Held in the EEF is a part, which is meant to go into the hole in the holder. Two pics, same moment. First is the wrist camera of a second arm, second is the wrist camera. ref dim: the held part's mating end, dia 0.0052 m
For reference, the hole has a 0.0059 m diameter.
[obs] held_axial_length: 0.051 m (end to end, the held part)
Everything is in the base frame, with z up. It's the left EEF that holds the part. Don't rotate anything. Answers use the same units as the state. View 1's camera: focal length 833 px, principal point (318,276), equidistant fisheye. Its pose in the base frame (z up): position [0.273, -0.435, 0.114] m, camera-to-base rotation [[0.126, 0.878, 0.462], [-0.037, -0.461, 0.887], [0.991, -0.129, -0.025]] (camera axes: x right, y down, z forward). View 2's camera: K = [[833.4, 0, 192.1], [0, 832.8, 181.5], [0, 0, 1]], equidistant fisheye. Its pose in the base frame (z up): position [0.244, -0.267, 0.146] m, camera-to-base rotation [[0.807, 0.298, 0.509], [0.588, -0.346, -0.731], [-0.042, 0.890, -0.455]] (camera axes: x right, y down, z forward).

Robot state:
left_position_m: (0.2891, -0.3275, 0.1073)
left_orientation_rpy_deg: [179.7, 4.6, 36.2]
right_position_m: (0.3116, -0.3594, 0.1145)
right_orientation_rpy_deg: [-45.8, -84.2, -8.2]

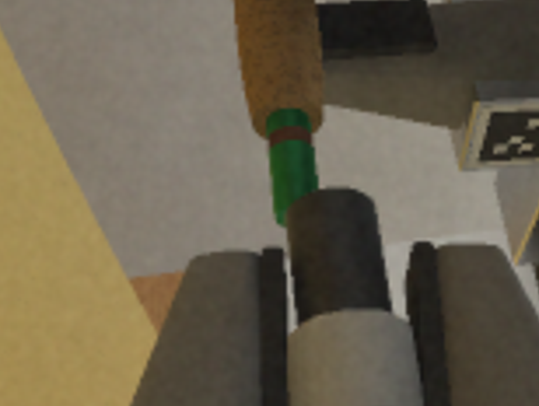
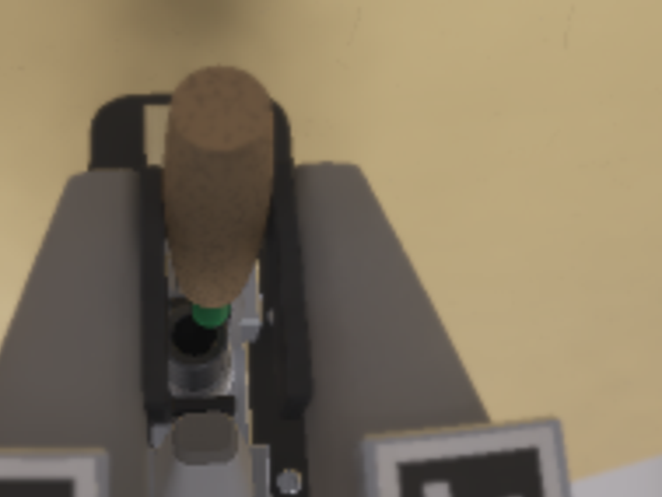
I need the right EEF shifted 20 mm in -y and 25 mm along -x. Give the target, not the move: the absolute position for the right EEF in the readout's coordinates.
(0.2866, -0.3794, 0.1145)
